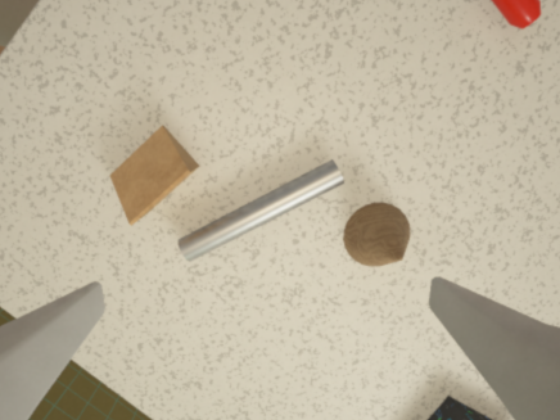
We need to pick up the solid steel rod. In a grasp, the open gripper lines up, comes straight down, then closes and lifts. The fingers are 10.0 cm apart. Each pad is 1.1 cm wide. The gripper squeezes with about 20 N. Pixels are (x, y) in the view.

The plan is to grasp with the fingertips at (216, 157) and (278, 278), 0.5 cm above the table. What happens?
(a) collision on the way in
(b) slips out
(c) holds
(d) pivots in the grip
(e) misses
c
